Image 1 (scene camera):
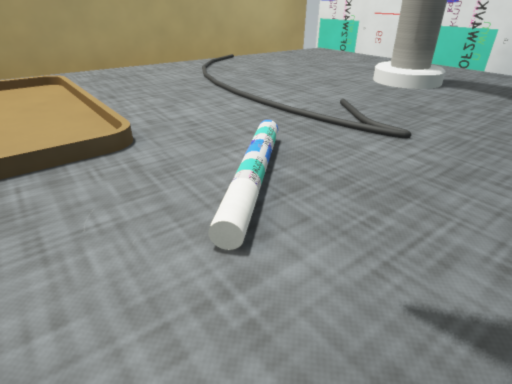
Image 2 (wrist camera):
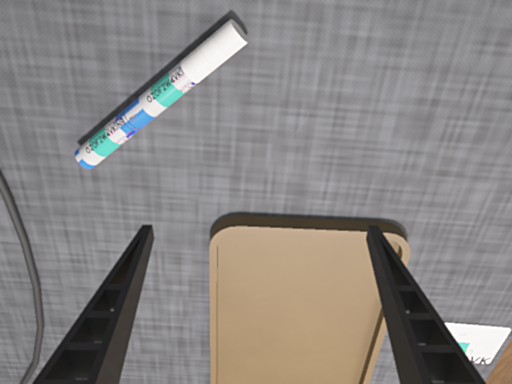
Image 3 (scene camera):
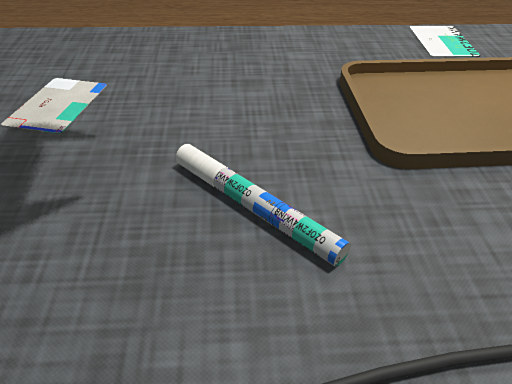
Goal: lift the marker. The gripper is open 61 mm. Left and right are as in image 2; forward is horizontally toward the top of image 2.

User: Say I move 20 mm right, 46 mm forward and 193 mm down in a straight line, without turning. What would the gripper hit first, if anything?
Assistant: The table
